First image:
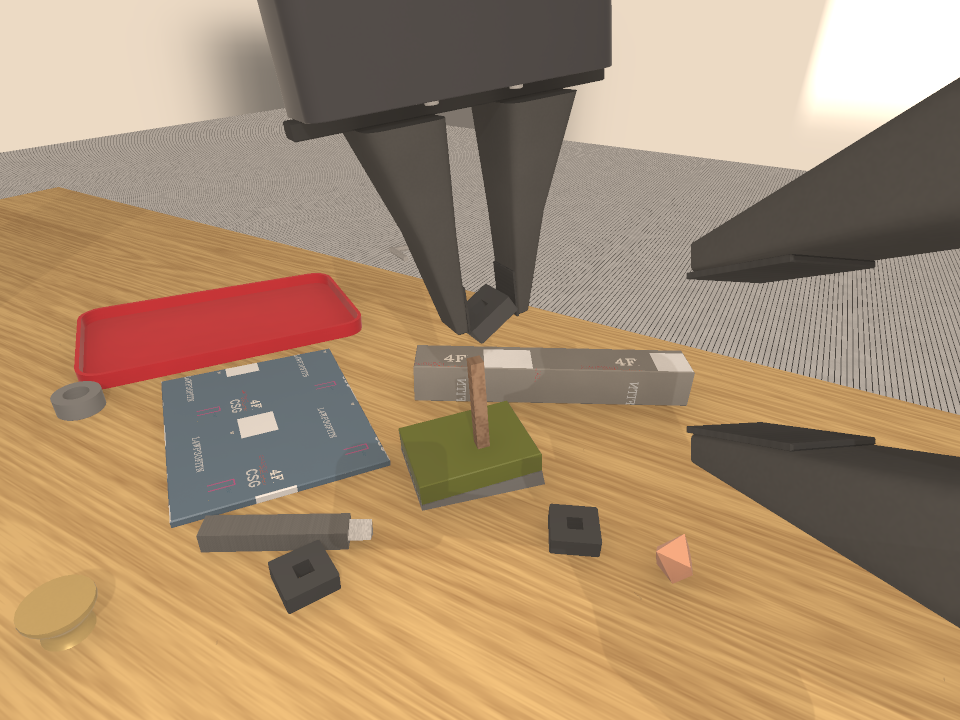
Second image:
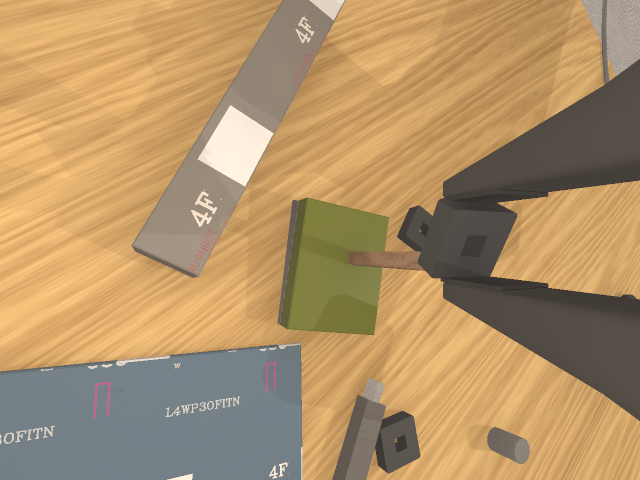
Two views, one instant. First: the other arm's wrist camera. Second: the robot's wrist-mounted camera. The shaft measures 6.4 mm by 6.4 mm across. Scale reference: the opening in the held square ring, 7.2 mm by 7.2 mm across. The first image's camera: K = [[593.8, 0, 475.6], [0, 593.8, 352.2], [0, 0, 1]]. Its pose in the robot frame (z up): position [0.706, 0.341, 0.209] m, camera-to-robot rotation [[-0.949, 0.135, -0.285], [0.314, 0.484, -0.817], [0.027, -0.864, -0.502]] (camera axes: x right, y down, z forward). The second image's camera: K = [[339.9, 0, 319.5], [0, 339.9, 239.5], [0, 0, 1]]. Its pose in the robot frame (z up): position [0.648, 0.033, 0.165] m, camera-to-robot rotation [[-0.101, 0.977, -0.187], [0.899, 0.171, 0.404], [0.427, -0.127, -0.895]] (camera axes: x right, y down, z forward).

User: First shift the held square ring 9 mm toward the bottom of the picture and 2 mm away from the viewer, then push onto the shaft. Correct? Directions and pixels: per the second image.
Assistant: No. Tilt the held square ring's rear end 29.4° toward the top of the picture and 7.4° away from the viewer, pivoting on its leading end. Turn it 10.1° clockwise, as seen from its rear end. Then make that move, and guide it straight on.
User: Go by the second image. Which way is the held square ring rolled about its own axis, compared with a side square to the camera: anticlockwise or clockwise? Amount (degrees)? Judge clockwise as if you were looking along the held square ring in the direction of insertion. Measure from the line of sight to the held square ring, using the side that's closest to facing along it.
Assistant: Anticlockwise, 27.3°
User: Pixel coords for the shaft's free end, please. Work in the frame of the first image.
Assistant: (475, 360)
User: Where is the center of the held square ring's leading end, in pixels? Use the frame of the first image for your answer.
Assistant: (488, 319)
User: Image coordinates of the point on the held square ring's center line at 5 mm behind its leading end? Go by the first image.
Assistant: (483, 312)
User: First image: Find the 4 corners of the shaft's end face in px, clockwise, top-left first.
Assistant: (466, 358), (479, 355), (484, 362), (470, 365)
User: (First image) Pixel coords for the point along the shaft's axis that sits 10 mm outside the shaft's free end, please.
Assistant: (473, 341)
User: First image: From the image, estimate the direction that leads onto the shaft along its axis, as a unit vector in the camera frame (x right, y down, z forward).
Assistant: [0.07, 0.85, 0.53]
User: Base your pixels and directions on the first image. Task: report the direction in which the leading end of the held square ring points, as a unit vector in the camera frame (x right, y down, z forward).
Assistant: [0.54, 0.63, 0.55]
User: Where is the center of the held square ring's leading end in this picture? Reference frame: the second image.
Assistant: (456, 233)
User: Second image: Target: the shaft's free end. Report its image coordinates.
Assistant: (423, 261)
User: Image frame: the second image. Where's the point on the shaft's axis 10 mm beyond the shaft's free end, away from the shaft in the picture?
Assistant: (443, 262)
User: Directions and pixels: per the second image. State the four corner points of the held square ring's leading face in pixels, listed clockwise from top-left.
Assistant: (437, 198), (498, 202), (472, 263), (416, 263)
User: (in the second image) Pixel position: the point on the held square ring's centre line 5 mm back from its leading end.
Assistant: (466, 240)
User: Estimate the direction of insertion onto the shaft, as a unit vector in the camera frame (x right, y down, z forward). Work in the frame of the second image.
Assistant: [-0.41, 0.03, 0.91]
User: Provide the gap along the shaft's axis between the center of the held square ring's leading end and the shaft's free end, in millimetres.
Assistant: 18 mm
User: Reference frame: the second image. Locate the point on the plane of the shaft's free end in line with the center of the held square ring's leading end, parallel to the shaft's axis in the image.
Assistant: (419, 235)
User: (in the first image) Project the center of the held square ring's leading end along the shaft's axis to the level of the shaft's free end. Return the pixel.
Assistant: (491, 352)
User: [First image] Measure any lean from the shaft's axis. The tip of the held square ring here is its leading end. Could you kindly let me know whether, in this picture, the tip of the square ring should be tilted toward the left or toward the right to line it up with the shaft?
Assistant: The tip should be tilted toward the left.
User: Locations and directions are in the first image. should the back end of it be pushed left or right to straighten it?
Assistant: right
